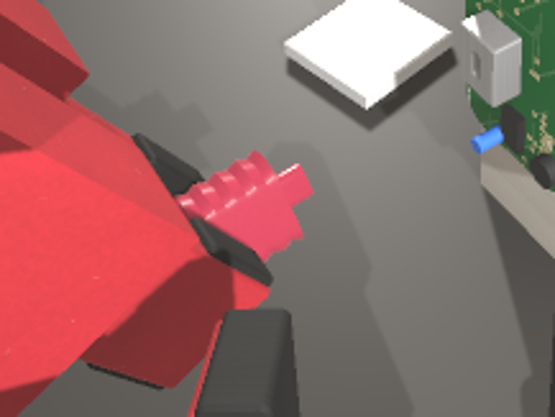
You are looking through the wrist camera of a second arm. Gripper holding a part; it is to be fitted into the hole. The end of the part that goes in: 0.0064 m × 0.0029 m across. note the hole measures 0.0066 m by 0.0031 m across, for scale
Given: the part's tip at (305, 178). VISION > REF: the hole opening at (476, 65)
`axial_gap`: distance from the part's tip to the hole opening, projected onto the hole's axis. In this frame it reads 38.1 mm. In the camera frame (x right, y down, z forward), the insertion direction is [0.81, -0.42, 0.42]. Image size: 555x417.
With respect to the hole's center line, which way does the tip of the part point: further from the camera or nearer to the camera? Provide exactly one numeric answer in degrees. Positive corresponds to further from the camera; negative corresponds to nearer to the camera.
-1.3
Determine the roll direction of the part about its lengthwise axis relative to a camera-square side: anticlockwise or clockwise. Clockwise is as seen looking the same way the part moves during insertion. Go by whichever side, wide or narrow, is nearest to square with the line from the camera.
Clockwise
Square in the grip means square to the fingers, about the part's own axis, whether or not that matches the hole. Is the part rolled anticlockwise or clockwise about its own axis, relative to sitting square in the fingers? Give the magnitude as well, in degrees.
Unclear from this view: probably between 16.0° anticlockwise and 48.0° anticlockwise. A closer look or another angle would help.
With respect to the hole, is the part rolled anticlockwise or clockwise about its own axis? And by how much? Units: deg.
Can't tell exactly from this view: probably between 19.0° anticlockwise and 51.0° anticlockwise. I'd look again from closer, or from another side.
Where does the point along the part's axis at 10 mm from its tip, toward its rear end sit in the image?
(252, 210)
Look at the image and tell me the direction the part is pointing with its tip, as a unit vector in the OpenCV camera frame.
[0.79, -0.47, 0.40]
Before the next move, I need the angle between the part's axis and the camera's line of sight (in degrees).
77.4
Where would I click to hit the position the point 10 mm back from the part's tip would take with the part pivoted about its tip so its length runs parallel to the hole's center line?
(251, 206)
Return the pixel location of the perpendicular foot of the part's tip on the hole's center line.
(294, 159)
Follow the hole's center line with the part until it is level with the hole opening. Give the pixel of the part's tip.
(486, 82)
